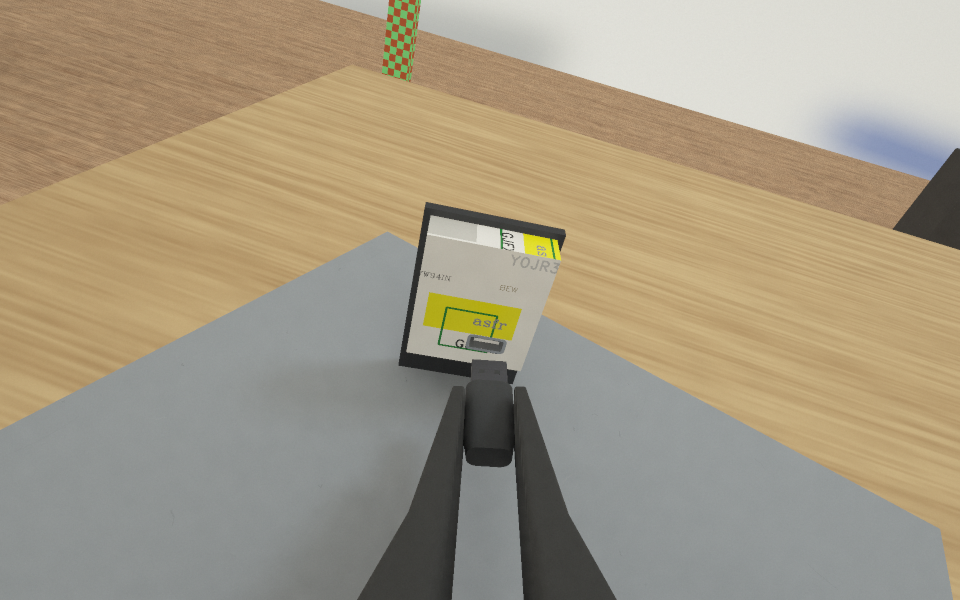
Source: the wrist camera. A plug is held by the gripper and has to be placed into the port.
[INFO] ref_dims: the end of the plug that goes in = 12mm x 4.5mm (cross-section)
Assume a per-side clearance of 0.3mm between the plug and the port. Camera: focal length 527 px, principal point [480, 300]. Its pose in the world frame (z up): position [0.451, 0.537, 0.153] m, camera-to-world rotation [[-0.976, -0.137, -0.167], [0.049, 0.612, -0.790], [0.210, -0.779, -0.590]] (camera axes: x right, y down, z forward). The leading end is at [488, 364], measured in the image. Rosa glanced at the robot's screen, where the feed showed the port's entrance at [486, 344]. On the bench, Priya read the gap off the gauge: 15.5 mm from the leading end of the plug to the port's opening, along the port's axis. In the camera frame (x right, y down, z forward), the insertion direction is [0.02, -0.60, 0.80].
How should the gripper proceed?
Twist the plug 7 degrees clockwise, as seen from its tail end. Move the plug 1 mm left and 4 mm farther from the camera. Then push it straight in.

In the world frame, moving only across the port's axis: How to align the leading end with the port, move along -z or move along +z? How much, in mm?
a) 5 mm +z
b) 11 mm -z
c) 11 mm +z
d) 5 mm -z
d

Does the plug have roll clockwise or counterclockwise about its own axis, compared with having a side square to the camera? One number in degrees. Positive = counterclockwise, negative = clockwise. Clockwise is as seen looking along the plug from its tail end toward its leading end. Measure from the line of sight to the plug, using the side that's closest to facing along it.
-5

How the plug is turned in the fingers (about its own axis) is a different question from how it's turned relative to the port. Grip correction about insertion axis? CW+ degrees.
-5°

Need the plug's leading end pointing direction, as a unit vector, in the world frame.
[-0.06, -1.00, 0.01]

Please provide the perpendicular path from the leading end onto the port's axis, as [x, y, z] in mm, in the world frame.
[0.1, 0.0, -4.6]

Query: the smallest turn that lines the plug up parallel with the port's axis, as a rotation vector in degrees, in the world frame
[0, 0, 0]

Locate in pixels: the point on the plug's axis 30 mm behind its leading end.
[489, 434]

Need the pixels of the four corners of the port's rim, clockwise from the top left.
[470, 336], [503, 342], [500, 351], [468, 346]

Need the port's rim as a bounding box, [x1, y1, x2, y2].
[468, 336, 503, 351]

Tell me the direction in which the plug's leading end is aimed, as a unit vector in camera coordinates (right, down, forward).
[0.01, -0.61, 0.80]

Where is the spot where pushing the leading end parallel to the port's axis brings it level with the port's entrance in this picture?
[488, 335]
